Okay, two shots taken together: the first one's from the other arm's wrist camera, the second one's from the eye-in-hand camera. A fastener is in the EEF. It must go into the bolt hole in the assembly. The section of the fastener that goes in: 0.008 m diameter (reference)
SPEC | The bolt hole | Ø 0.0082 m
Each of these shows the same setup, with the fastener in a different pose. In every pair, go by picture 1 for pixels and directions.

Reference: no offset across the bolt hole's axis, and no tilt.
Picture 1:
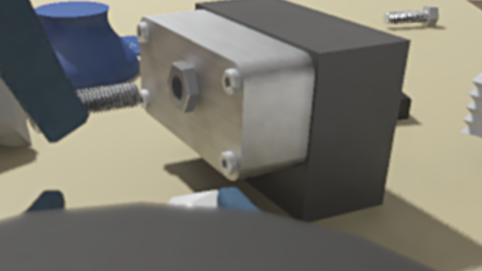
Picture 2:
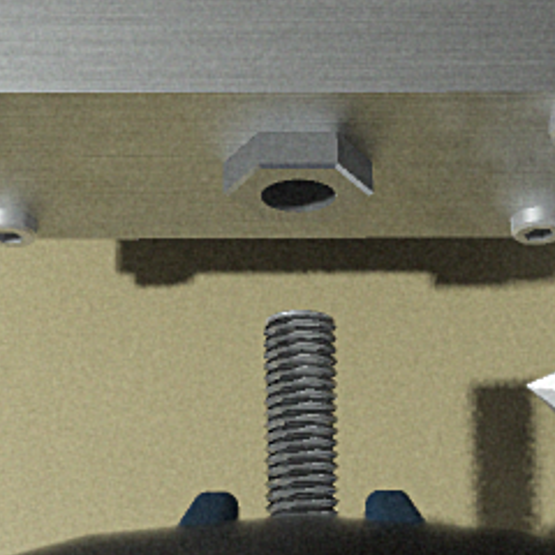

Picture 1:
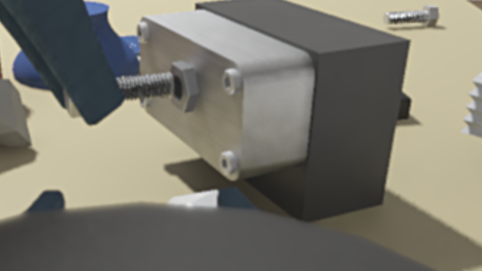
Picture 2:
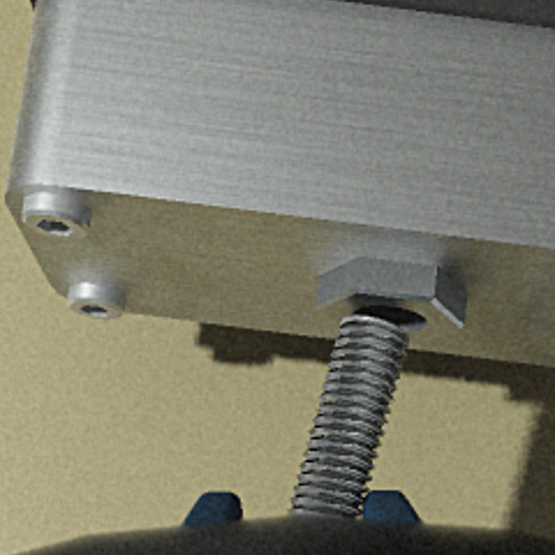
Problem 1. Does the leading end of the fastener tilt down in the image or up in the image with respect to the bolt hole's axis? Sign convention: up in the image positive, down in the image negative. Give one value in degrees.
-3

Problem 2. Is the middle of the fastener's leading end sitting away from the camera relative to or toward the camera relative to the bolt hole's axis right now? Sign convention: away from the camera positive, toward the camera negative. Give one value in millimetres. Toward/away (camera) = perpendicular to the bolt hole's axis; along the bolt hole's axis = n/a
1.0
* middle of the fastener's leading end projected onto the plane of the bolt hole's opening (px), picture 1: [175, 84]

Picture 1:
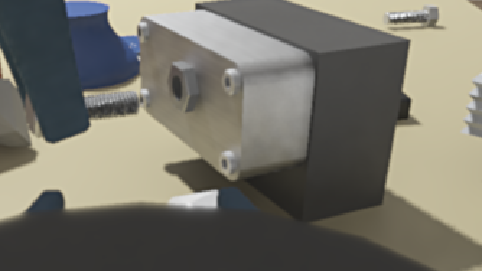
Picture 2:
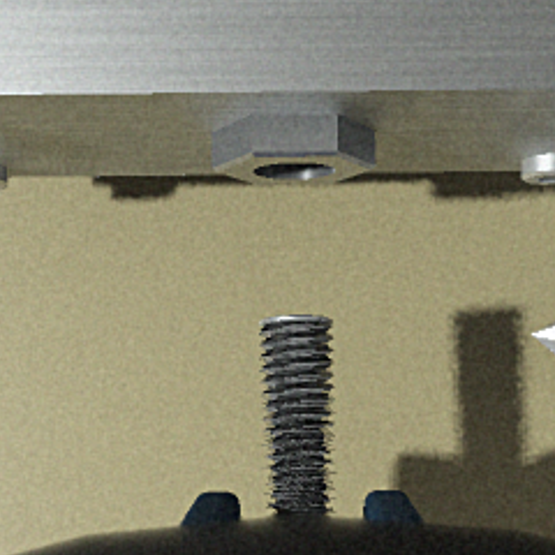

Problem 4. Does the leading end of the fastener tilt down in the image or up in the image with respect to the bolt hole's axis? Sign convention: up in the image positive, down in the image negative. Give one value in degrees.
-2

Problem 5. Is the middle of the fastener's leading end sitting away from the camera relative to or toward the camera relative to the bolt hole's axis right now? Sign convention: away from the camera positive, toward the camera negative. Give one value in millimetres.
1.1
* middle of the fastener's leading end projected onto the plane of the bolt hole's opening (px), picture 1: [177, 96]
